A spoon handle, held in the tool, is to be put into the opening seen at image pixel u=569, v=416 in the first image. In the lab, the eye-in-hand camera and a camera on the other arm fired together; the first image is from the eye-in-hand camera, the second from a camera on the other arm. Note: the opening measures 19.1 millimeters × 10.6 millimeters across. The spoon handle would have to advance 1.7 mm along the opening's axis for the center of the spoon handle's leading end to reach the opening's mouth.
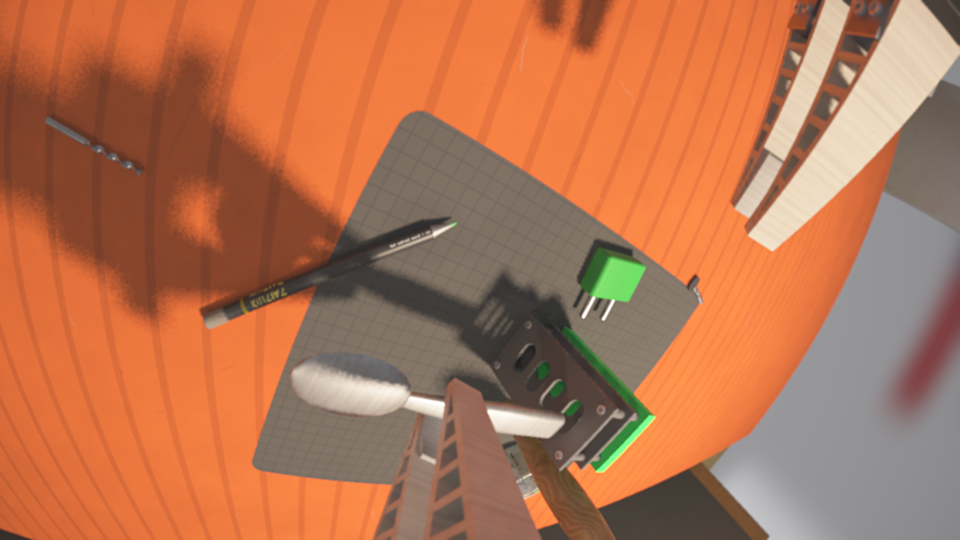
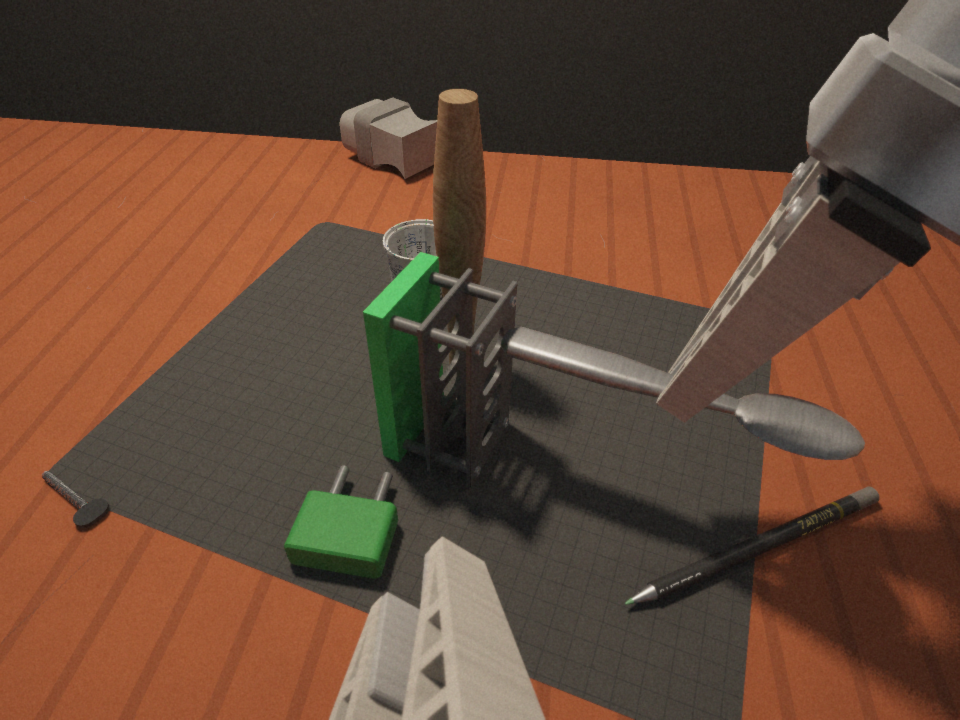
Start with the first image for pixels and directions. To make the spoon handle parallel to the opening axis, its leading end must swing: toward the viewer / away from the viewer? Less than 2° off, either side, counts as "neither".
neither

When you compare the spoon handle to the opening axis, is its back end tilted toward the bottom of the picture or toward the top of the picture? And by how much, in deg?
Down, 0.7°

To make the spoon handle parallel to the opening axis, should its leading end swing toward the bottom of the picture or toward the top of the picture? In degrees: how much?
Down, 0.7°

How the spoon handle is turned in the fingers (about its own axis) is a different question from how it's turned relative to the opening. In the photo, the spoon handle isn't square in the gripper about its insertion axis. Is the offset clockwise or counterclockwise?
Counterclockwise

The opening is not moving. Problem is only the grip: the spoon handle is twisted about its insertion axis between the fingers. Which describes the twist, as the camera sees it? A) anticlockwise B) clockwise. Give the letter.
A

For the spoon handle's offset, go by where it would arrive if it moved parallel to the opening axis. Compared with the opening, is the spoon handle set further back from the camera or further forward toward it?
Further back

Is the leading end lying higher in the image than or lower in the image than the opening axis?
Lower

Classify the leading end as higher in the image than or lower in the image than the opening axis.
Lower

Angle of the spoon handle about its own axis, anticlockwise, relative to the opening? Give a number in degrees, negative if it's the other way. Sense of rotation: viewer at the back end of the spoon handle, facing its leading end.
-2.3

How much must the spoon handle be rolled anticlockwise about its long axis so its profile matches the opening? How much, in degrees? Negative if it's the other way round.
2.3
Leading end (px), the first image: [558, 425]
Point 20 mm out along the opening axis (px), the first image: [543, 412]
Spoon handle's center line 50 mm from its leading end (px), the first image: [484, 414]
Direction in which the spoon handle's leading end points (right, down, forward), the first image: [0.73, 0.36, 0.58]
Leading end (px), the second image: [505, 338]
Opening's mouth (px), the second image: [494, 346]
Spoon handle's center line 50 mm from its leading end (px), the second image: [630, 375]
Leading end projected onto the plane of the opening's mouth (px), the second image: [501, 337]
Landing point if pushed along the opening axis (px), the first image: [560, 426]
